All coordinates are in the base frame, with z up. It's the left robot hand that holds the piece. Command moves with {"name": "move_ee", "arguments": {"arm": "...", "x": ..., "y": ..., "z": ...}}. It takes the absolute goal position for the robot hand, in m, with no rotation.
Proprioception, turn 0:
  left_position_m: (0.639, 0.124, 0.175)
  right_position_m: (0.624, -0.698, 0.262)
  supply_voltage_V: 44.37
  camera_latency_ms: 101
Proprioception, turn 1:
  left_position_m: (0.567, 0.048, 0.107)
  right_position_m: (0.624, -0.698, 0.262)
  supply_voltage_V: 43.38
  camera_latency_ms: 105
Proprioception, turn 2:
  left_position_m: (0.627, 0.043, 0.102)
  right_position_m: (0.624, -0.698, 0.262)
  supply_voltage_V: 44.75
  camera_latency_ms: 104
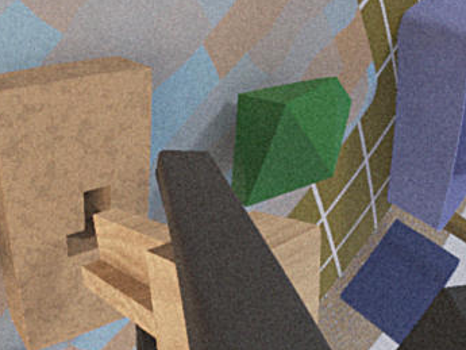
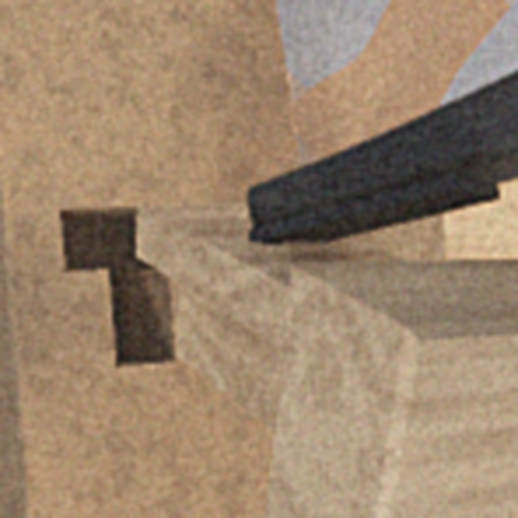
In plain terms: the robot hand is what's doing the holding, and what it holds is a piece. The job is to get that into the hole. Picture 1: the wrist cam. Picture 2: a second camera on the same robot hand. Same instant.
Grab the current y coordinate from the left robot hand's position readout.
0.043 m
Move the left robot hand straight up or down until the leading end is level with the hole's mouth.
{"name": "move_ee", "arguments": {"arm": "left", "x": 0.627, "y": 0.043, "z": 0.087}}
